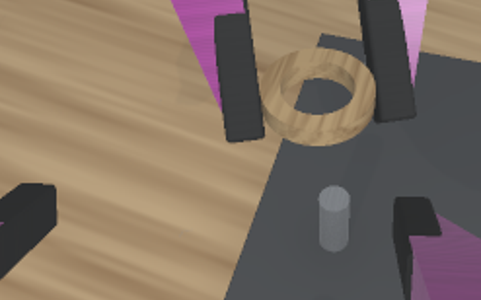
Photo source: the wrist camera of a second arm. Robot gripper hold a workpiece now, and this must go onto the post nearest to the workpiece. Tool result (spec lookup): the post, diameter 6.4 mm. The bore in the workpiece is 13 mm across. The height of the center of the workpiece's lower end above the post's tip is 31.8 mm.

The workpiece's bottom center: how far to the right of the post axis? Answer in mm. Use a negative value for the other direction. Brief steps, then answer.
Bottom at [318, 104], post at [334, 198]
Gap along the axis ≈ 31.8 mm
Pushed straight on, it lands at [319, 204]
Its miss has a component of 15.0 px to the left
Scale that way ≈ 4.88 px/mm
Offset = 15.0 / 4.88 = 3.1 mm
Answer: -3.1
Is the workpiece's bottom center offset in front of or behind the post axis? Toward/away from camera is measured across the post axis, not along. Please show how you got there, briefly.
Bottom at [318, 104], post at [334, 198]
Gap along the axis ≈ 31.8 mm
Pushed straight on, it lands at [319, 204]
Its miss has a component of 6.0 px toward the viewer
Scale that way ≈ 4.08 px/mm
Offset = 6.0 / 4.08 = 1.5 mm
Answer: In front
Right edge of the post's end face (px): [349, 198]
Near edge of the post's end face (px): [334, 211]
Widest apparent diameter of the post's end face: 31 px
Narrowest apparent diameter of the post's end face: 26 px
